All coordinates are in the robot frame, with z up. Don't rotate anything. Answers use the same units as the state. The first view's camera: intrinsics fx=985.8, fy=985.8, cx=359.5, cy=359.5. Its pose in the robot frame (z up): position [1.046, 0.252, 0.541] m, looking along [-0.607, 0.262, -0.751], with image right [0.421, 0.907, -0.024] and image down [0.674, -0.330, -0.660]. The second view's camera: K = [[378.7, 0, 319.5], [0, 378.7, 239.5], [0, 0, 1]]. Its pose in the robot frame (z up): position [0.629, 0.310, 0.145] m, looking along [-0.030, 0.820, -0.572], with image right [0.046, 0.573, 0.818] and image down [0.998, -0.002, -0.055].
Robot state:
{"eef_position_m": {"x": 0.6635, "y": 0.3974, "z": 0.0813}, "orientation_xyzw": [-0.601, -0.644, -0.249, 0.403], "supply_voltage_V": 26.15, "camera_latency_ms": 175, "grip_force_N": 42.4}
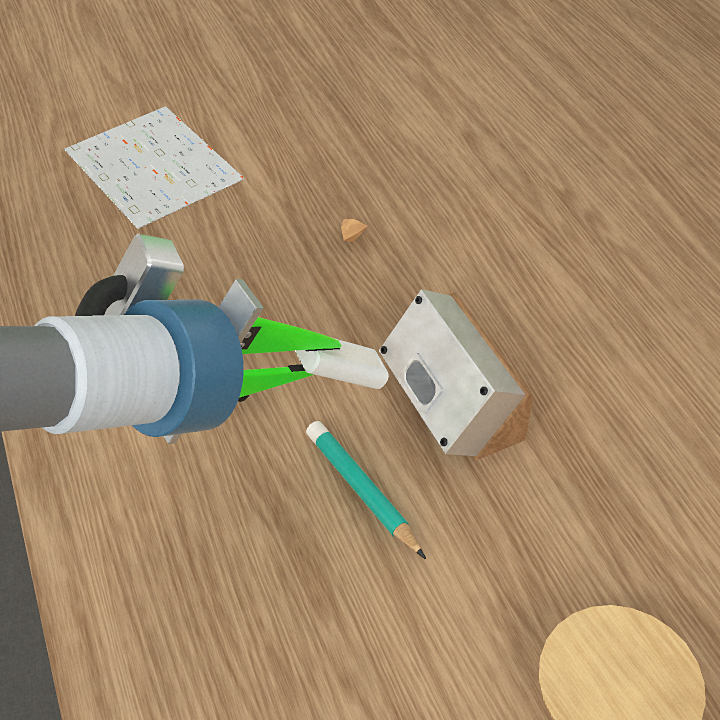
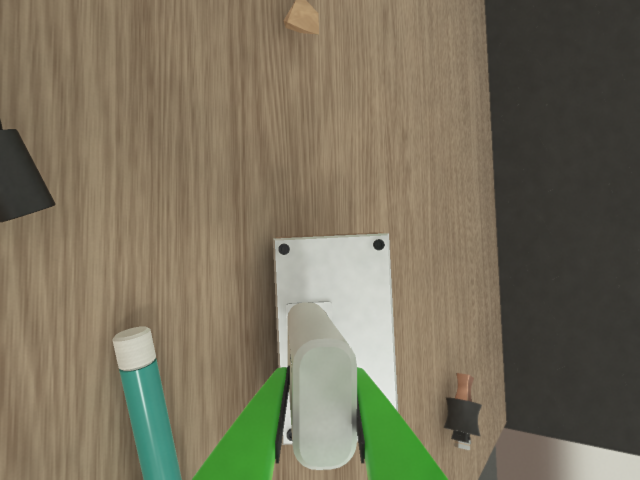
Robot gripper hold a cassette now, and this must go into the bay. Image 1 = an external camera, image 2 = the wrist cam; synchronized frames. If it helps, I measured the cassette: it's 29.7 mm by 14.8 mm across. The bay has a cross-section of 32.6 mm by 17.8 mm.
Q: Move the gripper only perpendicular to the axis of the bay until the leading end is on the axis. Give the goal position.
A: {"x": 0.6722, "y": 0.3977, "z": 0.0817}
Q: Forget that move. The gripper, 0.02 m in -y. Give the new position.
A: {"x": 0.6635, "y": 0.3774, "z": 0.0813}
